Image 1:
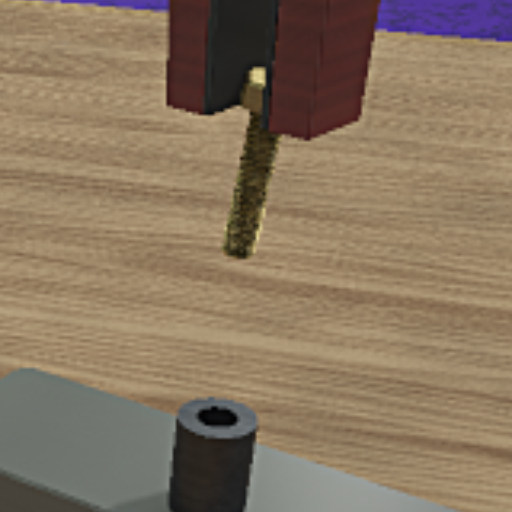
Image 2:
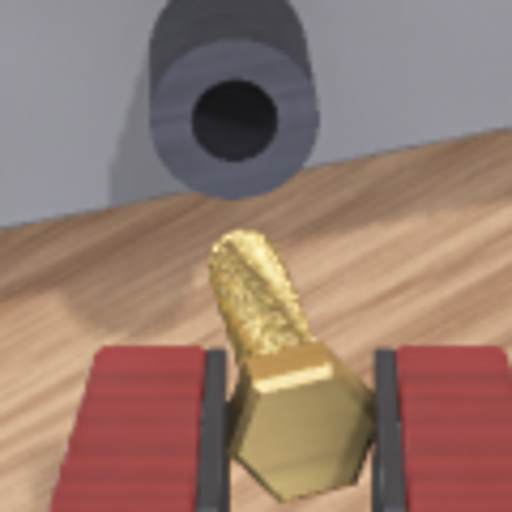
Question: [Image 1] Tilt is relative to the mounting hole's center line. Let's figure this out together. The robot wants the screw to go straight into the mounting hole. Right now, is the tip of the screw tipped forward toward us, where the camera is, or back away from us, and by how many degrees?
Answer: Back away from us, 3 degrees.

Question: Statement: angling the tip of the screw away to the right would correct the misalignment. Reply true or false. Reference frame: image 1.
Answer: true

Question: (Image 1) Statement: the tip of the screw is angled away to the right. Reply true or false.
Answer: false

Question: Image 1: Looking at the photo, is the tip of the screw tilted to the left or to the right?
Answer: To the left.
